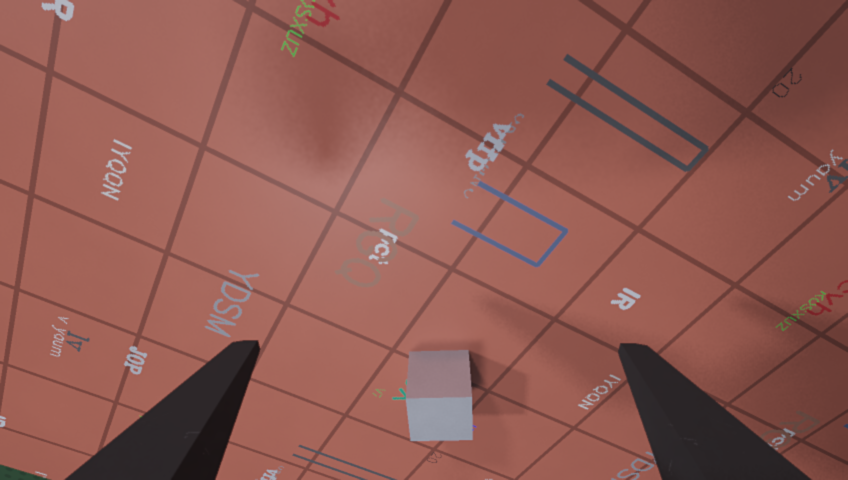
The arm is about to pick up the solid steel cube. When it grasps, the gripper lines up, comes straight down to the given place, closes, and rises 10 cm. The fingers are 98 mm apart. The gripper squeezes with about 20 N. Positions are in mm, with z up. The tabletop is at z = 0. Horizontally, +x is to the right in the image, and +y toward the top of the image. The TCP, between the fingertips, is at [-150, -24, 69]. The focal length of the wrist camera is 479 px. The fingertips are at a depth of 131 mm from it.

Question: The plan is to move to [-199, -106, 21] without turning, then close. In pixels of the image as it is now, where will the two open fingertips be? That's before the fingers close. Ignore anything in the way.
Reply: [218, 402] and [435, 404]

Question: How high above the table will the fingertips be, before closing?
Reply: 21 mm

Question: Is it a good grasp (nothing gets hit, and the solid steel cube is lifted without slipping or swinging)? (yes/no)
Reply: no
